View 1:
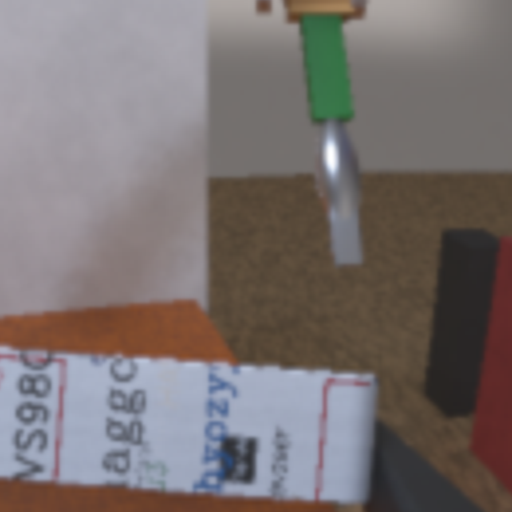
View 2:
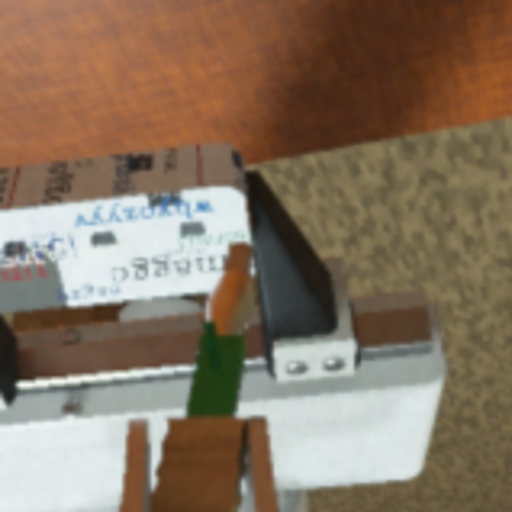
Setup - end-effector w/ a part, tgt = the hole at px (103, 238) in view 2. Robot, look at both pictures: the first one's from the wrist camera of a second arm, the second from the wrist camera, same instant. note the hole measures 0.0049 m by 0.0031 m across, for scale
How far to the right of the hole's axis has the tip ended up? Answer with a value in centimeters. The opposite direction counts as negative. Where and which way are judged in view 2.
2.2

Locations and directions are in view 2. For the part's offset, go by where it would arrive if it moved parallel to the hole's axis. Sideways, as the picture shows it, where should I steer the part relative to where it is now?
Further left

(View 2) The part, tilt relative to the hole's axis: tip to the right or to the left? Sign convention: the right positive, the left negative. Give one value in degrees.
8

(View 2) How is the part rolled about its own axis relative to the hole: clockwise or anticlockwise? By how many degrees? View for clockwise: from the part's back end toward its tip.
Can't tell exactly from this view: probably between 23° clockwise and 13° anticlockwise. I'd look again from closer, or from another side.

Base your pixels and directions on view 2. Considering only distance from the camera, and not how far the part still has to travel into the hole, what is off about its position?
It is too close to the camera

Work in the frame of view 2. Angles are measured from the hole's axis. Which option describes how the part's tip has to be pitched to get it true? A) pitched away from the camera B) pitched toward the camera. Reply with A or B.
A
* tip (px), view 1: (347, 265)
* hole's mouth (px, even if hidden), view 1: (183, 365)
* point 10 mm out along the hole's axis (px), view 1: (188, 294)
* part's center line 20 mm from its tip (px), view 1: (333, 134)
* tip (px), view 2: (239, 248)
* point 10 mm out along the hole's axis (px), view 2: (100, 271)
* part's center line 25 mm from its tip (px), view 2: (221, 357)
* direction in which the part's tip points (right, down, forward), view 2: [0.14, -0.65, 0.74]
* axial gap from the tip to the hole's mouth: 1.7 cm
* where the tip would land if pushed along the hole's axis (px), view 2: (235, 193)
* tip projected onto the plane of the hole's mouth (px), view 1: (340, 379)

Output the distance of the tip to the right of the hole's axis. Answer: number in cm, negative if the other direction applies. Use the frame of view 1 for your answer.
2.3

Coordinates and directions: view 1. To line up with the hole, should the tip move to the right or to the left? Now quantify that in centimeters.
2.3 cm left

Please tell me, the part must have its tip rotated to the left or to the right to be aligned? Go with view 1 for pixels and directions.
To the left.

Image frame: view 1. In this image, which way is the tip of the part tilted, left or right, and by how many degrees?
Right, 9 degrees
